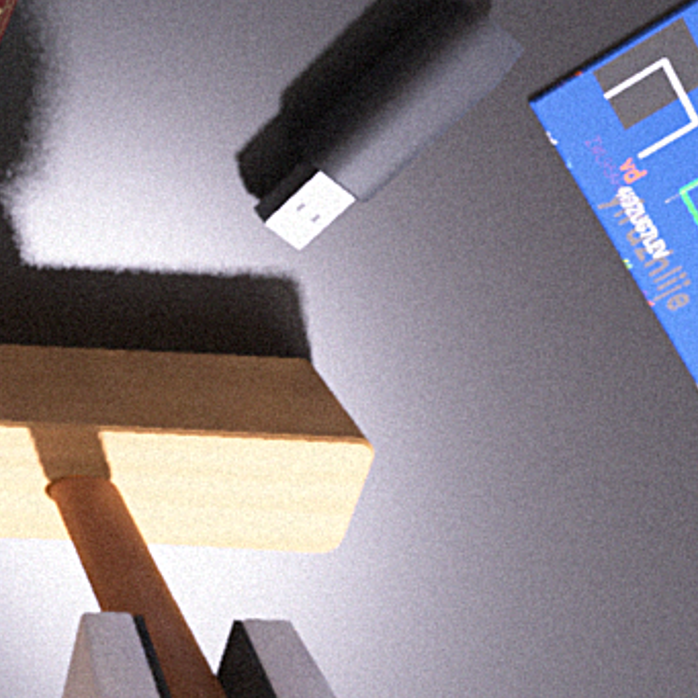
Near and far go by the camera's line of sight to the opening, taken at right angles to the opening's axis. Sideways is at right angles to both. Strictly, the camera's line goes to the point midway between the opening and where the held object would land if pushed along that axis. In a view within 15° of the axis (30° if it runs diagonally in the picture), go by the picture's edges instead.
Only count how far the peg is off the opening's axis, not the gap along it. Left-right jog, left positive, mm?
1 mm
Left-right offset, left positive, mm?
-1 mm
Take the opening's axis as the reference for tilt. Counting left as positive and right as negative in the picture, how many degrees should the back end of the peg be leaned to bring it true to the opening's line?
5°
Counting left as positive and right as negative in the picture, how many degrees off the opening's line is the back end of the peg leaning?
-5°
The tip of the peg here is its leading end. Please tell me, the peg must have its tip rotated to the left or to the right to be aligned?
To the right.
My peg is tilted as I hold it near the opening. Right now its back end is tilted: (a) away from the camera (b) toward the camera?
b
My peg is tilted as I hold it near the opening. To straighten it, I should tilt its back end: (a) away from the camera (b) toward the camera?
a
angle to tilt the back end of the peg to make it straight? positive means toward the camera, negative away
-2°
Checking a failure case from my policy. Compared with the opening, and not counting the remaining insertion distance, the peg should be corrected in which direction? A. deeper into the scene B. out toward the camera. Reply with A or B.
A
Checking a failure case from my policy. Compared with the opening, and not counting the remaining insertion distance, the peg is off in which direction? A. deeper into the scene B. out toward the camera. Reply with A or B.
B
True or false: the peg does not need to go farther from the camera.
False
